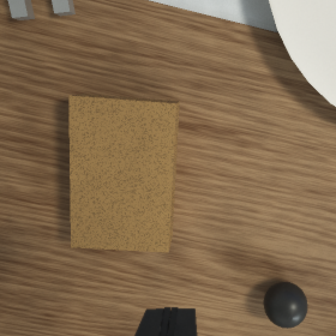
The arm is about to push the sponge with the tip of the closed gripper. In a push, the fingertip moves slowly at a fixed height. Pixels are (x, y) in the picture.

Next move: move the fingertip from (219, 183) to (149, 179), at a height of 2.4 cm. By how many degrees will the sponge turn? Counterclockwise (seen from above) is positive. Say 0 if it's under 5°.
0
